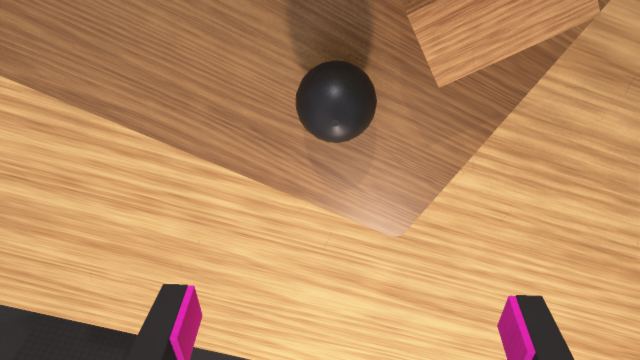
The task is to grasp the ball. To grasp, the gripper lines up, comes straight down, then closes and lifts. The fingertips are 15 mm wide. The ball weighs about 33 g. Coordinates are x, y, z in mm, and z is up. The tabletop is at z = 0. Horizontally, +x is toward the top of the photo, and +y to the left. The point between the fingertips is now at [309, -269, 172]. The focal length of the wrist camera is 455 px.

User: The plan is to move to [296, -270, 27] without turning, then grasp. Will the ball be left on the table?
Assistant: No

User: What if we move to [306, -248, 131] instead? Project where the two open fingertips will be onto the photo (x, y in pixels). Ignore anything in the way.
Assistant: [173, 215] and [415, 221]

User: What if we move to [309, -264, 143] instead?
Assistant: [207, 233] and [466, 240]

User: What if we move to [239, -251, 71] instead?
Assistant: [232, 231] and [393, 235]

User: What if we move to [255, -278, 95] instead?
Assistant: [271, 243] and [454, 248]

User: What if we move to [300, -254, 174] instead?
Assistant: [155, 318] and [447, 329]

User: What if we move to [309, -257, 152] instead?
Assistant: [178, 252] and [449, 260]
